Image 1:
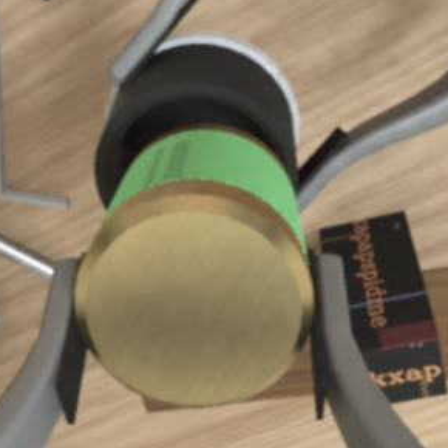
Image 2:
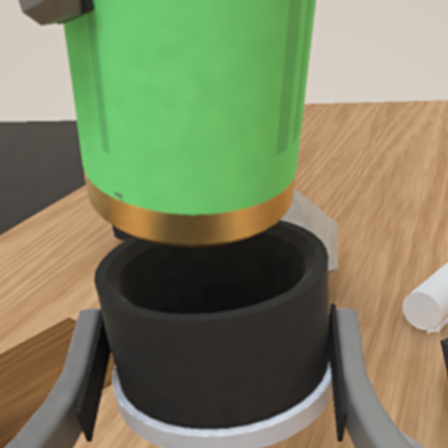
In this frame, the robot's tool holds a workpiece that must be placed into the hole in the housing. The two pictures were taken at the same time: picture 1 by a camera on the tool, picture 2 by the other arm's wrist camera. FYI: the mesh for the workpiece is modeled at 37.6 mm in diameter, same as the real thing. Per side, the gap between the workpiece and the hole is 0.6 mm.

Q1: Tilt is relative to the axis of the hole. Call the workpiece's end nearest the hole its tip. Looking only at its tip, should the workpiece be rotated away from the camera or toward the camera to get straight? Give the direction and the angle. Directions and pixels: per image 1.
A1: Toward the camera, 12°
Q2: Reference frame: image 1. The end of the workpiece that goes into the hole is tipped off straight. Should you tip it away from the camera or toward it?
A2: toward
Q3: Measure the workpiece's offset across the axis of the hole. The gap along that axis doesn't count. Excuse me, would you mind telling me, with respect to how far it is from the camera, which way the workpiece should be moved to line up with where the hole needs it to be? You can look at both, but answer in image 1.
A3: Farther from the camera
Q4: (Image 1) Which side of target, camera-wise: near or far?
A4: Near.
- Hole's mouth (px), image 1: (196, 179)
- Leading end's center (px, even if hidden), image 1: (208, 207)
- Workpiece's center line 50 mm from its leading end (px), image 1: (194, 311)
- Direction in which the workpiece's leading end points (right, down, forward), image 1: [-0.02, -0.39, 0.92]
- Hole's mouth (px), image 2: (211, 259)
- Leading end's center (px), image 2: (192, 196)
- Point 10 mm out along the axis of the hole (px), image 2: (205, 213)
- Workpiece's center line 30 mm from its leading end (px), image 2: (190, 22)
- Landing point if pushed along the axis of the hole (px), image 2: (202, 267)
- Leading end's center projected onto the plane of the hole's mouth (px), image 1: (211, 174)
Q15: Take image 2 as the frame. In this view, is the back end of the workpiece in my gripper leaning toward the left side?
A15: No
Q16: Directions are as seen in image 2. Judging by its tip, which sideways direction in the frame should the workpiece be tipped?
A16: Right
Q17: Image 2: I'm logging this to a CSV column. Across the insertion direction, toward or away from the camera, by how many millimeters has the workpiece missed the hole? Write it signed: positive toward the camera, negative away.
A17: 3.1
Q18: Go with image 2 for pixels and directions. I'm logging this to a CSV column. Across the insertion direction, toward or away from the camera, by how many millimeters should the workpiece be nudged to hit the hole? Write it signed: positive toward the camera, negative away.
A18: -3.1
